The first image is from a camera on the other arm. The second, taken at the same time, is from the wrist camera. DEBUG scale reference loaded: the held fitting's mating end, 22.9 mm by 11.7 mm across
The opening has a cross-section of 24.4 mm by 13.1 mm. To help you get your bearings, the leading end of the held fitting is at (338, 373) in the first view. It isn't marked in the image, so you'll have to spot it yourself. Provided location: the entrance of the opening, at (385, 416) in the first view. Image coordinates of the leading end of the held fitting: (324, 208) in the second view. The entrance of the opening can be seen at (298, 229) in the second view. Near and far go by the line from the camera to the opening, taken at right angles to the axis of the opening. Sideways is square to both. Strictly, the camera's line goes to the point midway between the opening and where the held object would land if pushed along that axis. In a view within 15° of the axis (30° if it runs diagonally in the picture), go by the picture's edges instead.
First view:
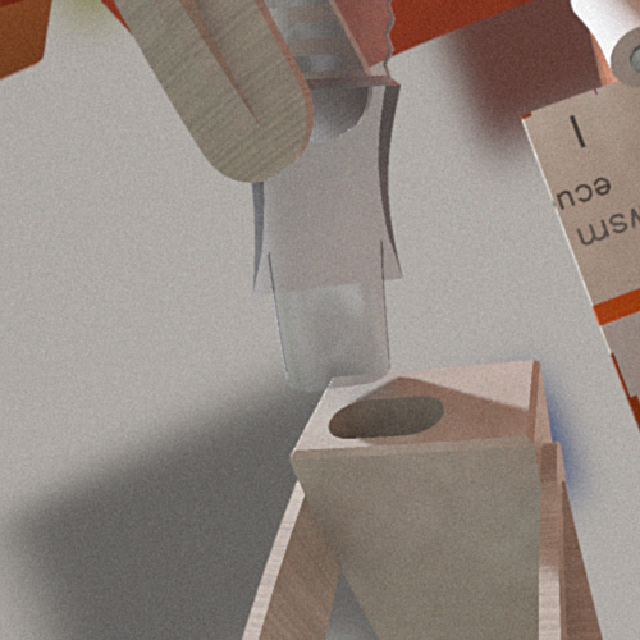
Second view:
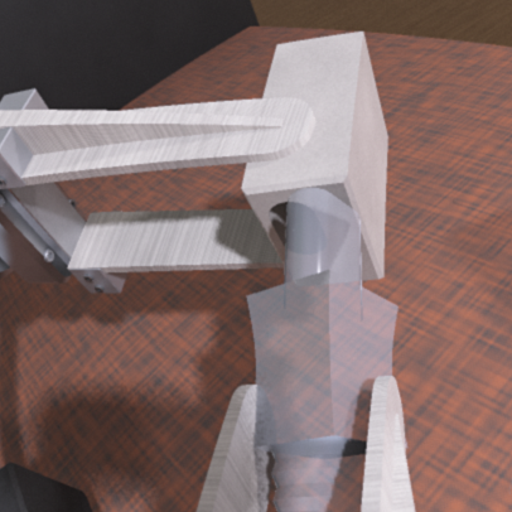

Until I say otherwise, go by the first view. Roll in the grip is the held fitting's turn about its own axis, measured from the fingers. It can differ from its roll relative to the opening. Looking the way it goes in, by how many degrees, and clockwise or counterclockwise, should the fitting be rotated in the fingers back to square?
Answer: It should be rotated 22° clockwise back to square.
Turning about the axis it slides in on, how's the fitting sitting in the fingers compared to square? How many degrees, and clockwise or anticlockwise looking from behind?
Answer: 22 degrees anticlockwise
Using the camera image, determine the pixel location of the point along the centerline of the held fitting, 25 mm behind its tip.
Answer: (326, 262)
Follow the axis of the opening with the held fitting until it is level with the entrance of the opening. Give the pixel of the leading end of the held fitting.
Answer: (344, 389)
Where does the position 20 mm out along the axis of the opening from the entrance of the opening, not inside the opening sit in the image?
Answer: (358, 326)
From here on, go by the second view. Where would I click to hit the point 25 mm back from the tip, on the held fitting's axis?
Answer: (324, 301)
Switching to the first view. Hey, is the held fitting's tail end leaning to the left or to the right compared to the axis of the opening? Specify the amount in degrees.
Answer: 9° right
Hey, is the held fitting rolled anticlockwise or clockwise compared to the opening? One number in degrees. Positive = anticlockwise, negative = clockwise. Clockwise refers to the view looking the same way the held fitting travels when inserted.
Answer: 22
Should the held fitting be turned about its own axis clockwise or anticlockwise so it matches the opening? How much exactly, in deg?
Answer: 22° clockwise
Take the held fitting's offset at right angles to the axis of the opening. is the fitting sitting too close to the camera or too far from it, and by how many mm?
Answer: too far from the camera, 15.6 mm
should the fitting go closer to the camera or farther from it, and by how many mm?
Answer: closer to the camera, 15.6 mm
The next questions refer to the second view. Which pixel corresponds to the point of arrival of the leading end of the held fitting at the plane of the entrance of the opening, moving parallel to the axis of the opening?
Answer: (326, 196)
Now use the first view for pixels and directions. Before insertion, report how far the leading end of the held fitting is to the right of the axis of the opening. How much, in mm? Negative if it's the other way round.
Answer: -6.4
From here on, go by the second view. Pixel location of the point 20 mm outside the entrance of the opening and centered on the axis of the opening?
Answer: (291, 292)
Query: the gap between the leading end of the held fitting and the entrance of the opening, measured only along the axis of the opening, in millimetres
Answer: 4.0
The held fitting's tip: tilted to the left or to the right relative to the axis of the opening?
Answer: Left
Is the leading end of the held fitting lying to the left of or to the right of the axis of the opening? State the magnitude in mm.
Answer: 6.3 mm right
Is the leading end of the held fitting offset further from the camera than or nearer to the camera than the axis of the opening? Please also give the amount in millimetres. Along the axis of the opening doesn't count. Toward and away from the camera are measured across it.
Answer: 15.7 mm nearer
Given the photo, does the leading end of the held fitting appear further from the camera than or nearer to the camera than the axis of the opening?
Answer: Nearer
